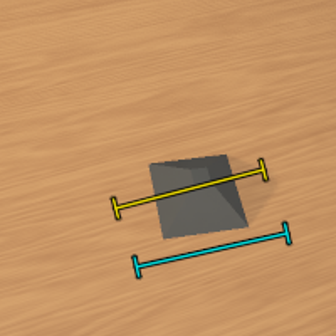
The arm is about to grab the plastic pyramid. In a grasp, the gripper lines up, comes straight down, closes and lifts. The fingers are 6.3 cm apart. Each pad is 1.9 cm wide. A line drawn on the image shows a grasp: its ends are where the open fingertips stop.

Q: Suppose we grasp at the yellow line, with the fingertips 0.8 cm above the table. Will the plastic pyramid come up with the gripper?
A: No
